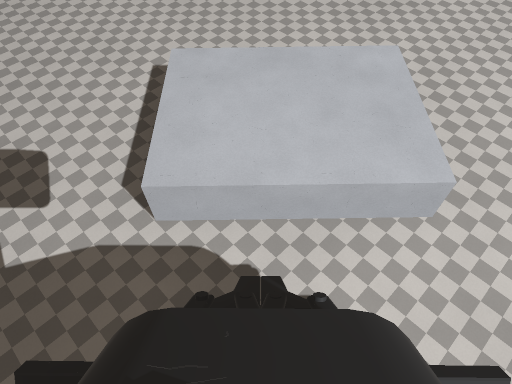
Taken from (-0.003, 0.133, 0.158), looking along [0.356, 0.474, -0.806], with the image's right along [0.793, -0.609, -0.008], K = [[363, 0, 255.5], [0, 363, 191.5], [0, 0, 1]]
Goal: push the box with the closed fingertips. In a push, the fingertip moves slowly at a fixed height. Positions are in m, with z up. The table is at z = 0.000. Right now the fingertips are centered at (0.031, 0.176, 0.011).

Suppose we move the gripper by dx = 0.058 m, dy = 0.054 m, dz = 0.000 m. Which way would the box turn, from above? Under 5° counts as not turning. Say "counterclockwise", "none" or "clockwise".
none

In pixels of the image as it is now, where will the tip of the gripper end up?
(282, 155)
